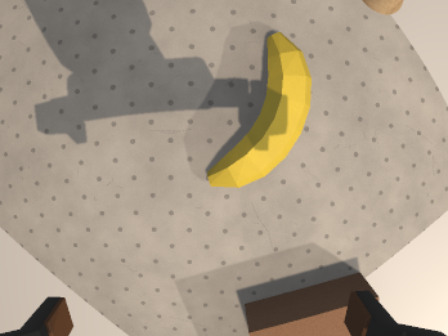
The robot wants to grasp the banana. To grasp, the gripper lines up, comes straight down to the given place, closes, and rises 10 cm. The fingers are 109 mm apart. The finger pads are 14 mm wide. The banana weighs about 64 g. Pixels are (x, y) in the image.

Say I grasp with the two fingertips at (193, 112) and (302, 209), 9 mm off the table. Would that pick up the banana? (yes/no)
yes
